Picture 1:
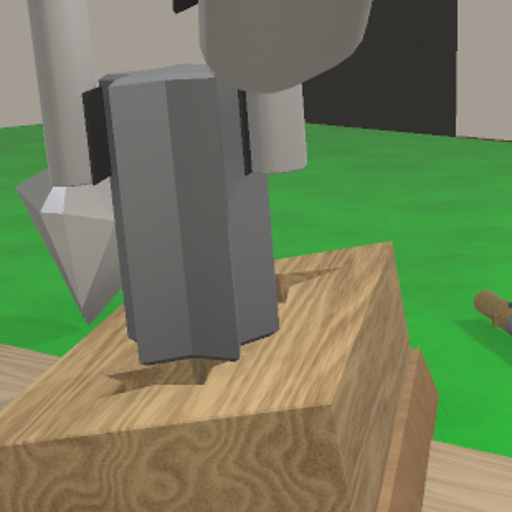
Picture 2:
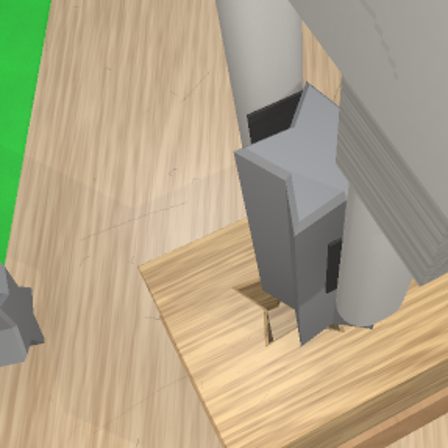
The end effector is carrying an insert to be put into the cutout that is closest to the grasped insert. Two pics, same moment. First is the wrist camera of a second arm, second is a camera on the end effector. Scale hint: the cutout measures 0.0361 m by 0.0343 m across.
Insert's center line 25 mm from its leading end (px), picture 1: (189, 238)

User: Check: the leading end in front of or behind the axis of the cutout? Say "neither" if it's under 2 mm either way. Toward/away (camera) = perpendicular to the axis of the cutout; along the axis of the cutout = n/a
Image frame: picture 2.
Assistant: In front

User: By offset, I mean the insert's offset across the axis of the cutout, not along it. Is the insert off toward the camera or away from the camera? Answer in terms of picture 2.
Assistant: toward the camera

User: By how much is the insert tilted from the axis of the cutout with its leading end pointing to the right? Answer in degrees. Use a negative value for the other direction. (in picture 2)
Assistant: -1
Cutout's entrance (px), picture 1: (168, 369)
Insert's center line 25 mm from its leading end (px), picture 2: (325, 252)
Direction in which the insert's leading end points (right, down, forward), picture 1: [0.10, 0.96, 0.27]
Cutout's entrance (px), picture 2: (295, 293)
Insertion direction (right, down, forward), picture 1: [0.20, 0.96, 0.21]

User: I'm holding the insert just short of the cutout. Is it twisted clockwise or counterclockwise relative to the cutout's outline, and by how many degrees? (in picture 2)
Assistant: Counterclockwise, 4 degrees.

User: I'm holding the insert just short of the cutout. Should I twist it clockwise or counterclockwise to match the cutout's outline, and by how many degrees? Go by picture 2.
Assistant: Clockwise, 4 degrees.
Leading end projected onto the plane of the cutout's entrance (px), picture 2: (323, 299)

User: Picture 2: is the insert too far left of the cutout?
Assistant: no
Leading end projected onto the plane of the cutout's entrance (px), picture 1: (202, 357)
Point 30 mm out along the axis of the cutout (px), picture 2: (289, 231)
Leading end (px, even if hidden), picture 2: (323, 294)
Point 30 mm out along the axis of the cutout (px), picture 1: (141, 239)
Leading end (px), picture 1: (199, 345)

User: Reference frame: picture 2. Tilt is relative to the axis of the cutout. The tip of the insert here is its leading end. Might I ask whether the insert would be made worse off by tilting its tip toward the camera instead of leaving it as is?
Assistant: No

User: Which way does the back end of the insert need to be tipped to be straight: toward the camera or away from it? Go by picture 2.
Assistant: The back end needs to be tipped away from the camera.

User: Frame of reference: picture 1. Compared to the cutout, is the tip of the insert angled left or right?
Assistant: Left.

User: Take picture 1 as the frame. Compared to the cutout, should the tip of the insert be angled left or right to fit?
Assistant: Right.
